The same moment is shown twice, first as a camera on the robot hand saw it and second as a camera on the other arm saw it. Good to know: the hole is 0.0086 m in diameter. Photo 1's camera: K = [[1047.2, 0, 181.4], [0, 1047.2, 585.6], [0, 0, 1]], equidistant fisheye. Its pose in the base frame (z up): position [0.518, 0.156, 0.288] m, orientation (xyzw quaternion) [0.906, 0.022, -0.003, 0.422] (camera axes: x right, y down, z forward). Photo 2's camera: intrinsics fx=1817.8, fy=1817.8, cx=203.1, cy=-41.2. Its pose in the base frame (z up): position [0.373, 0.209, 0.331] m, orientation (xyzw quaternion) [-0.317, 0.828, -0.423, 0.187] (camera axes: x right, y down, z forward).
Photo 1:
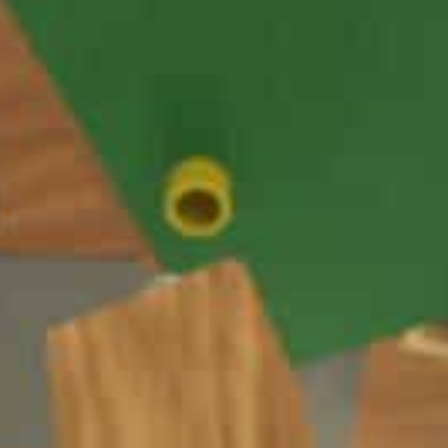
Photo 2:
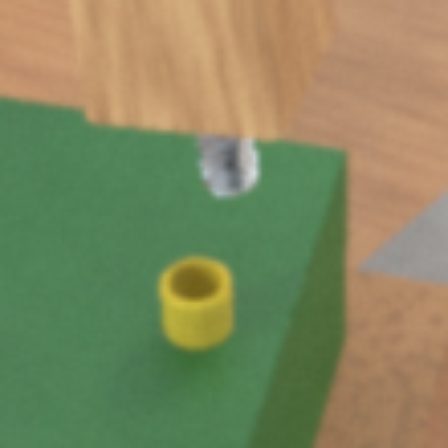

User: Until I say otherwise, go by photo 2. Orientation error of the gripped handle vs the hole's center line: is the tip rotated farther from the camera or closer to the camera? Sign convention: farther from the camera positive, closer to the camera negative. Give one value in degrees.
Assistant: -4.2
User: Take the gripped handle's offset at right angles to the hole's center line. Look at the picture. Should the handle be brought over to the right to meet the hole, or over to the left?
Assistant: left
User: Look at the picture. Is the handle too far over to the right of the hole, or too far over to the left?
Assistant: right
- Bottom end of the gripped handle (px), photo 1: x=168, y=294
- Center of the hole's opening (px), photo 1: x=197, y=209
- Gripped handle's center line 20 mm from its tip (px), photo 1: x=179, y=369
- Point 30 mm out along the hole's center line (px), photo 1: x=195, y=305
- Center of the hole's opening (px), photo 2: x=195, y=281
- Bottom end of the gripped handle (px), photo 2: x=231, y=180
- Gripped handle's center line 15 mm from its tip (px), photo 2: x=218, y=99
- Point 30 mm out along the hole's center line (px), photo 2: x=187, y=135
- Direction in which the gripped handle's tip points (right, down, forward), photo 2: [0.13, 0.85, 0.51]
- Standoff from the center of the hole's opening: 20.6 mm
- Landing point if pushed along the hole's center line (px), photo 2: x=235, y=278
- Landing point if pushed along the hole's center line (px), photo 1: x=172, y=230
